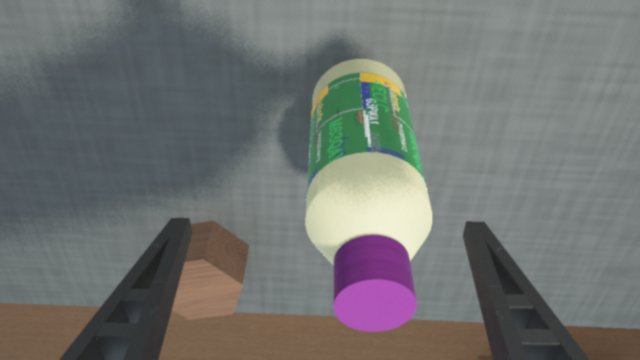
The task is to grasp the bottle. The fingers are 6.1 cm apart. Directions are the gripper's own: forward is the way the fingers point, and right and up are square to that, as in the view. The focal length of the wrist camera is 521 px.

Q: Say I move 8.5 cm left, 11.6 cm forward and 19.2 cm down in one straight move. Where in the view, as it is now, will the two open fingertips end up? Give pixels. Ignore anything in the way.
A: (143, 317) and (239, 318)

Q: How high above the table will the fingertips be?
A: 4.7 cm

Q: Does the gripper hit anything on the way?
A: Yes.
